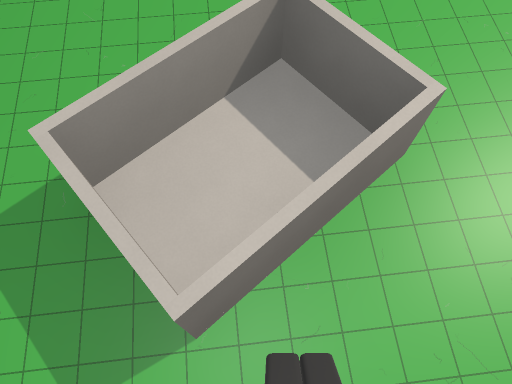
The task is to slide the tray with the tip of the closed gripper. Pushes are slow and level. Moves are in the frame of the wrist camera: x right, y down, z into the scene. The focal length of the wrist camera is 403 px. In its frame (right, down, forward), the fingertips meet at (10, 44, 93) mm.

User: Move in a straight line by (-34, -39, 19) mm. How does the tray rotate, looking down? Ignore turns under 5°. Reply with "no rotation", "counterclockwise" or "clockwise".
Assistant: clockwise

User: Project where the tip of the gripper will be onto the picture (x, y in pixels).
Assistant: (168, 209)

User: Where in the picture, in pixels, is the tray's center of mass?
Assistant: (245, 151)

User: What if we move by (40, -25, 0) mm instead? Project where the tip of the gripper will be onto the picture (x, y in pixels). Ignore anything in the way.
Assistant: (474, 273)

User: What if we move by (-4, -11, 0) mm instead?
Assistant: (280, 335)

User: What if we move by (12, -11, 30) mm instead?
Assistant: (327, 302)

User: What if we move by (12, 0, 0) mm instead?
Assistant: (349, 383)
